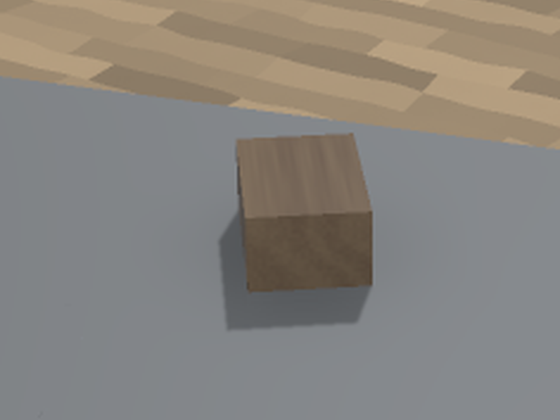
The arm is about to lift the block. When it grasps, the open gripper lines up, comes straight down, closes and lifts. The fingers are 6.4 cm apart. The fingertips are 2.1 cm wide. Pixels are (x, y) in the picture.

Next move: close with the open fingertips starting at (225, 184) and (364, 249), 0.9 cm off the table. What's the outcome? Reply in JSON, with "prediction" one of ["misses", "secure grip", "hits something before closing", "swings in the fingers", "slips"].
{"prediction": "hits something before closing"}
